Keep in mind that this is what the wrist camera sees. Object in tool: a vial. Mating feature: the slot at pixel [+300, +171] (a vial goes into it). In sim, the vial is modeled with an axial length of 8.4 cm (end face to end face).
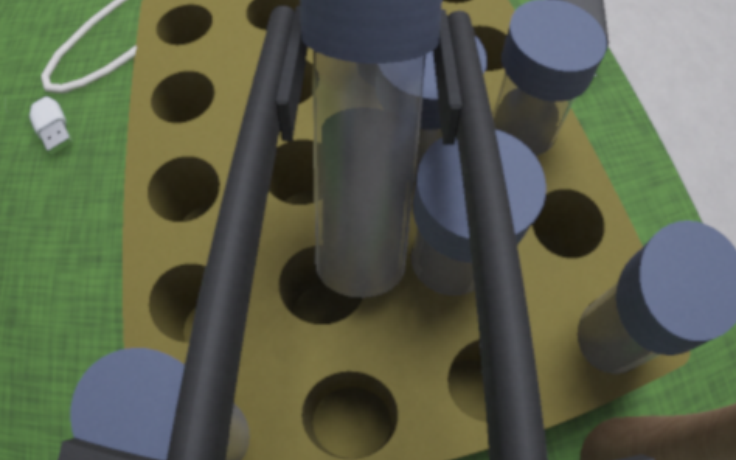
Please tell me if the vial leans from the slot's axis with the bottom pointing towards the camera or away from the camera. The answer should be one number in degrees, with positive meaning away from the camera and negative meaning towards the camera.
-23
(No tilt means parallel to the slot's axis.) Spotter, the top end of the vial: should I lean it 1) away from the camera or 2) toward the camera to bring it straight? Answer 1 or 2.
2
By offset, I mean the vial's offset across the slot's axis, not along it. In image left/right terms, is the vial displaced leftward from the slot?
No
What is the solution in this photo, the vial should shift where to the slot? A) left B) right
A
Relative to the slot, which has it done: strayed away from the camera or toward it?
toward
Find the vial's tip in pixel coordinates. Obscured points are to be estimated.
(360, 266)
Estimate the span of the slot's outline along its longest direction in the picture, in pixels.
77 px
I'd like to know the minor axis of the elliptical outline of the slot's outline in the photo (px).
65 px
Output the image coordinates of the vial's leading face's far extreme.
(354, 240)
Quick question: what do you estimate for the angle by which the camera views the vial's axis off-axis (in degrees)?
43 degrees
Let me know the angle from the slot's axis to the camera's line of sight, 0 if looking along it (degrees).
31 degrees
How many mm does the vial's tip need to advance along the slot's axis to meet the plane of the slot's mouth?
5.6 mm
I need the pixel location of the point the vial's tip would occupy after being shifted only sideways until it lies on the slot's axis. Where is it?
(299, 162)
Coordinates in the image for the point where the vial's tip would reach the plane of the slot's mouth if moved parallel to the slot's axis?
(360, 273)
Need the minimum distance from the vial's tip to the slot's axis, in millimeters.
39.9 mm
